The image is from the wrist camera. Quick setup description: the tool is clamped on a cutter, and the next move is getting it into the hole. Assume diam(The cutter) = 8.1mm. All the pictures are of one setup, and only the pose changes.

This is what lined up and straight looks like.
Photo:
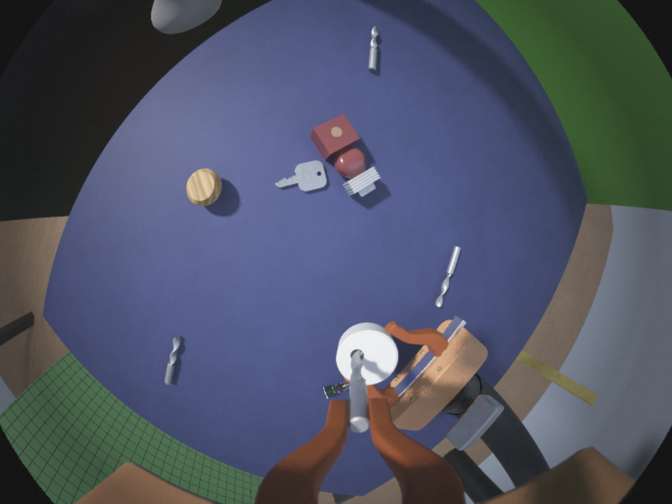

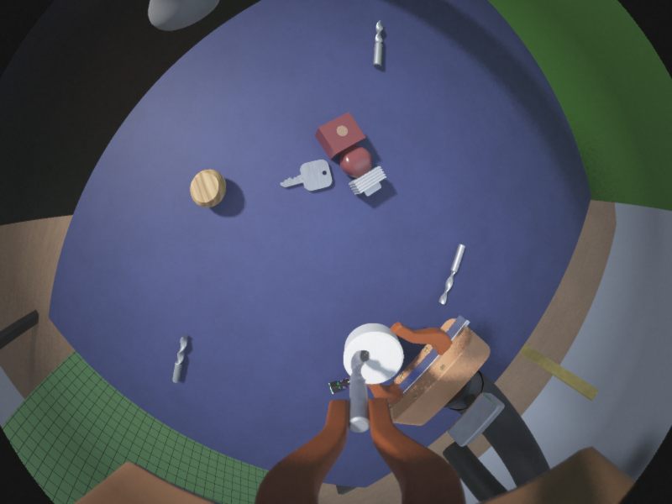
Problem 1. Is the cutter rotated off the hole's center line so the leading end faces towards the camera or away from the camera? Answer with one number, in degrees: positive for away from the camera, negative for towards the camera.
2

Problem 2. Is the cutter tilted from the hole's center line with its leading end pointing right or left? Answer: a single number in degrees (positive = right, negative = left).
-1

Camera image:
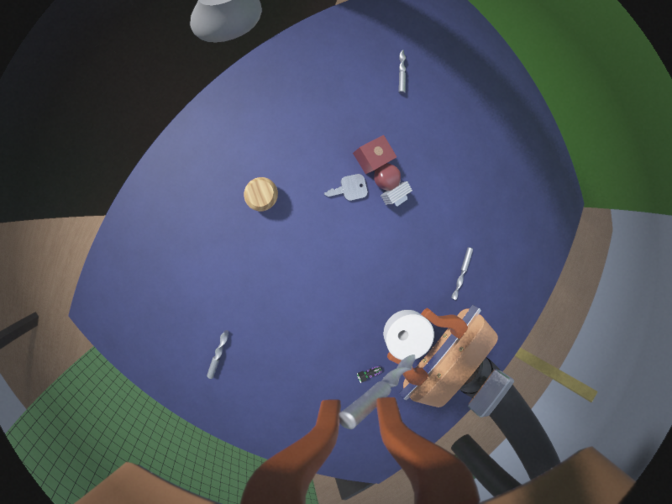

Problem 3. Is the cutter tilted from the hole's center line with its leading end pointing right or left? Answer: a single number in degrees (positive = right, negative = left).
33

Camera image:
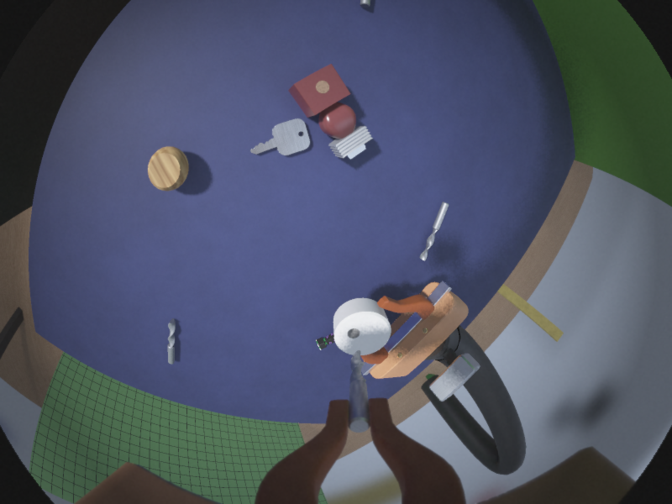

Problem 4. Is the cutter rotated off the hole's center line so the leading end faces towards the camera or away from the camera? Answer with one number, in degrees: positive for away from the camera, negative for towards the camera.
21

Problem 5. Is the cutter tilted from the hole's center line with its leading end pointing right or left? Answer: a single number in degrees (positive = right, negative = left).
3

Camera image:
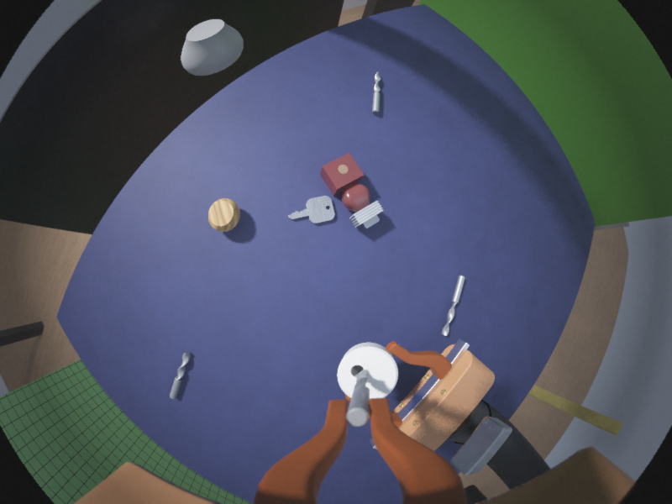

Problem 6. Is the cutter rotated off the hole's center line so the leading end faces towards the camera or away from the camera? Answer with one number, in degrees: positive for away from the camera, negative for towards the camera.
3

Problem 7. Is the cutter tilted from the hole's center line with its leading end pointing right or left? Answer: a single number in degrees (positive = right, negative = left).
1

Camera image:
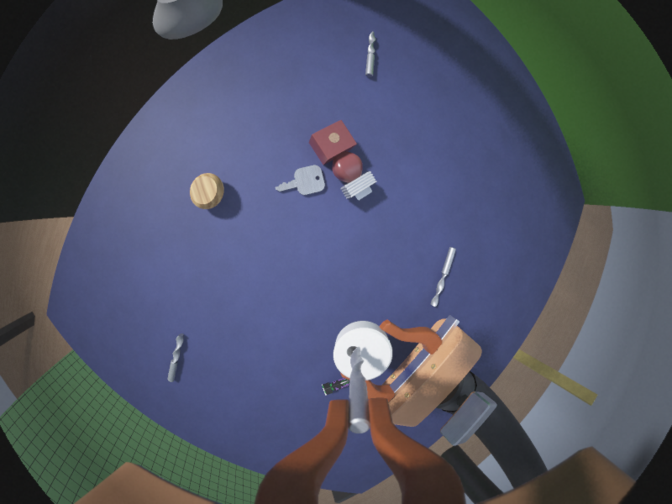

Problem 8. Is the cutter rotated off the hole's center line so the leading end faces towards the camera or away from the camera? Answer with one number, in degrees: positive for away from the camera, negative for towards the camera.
-3

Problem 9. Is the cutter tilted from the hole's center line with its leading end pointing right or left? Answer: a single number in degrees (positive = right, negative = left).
0

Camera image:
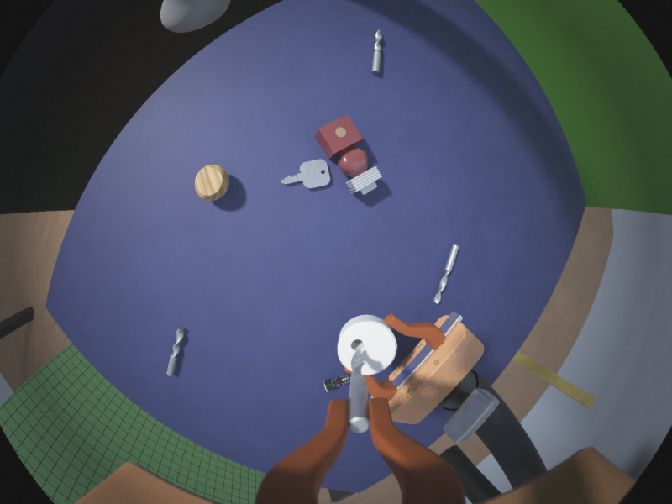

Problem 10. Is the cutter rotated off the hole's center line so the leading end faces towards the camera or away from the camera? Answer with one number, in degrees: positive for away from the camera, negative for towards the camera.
0

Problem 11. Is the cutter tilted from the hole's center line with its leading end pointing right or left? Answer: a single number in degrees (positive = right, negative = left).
0

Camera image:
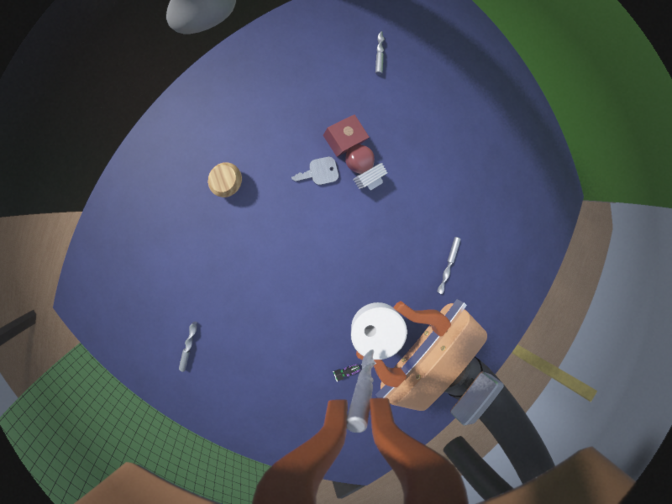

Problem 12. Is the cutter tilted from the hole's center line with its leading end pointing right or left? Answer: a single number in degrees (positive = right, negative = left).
8
